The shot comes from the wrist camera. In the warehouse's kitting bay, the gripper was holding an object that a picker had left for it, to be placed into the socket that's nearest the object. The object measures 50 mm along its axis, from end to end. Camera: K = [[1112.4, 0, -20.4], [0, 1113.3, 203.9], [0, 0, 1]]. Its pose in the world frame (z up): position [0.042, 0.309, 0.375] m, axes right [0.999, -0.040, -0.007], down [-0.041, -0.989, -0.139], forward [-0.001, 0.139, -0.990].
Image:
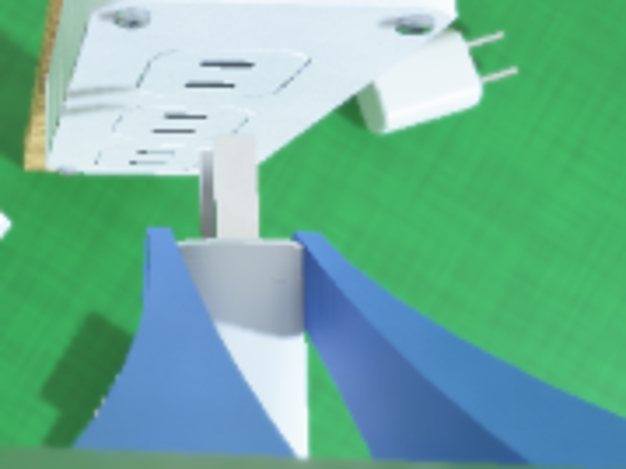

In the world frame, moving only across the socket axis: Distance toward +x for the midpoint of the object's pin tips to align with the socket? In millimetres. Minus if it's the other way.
-2.1

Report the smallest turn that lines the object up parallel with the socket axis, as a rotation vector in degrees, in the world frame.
[0, 0, -1]

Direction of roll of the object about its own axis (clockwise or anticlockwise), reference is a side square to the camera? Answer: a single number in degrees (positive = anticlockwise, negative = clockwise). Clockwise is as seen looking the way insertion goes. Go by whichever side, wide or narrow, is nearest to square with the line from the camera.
-11

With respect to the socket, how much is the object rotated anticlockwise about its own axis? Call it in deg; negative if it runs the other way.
+1

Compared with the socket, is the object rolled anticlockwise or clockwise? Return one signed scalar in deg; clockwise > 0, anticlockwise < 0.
-1

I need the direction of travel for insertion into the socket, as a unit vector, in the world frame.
[0.07, 1.00, 0.00]

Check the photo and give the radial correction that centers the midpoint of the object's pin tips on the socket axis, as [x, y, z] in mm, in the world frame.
[-2.1, 0.1, 4.1]

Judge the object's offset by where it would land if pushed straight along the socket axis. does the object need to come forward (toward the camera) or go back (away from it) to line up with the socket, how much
forward, 4.4 mm

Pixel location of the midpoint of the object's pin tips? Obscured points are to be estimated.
[226, 142]

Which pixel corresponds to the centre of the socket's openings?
[218, 75]

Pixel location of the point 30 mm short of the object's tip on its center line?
[230, 333]

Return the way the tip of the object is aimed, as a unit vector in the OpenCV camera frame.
[0.01, -0.99, 0.14]

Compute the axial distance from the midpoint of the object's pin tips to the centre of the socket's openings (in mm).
9.8 mm

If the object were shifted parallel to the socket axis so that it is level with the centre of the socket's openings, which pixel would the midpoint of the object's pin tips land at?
[226, 82]
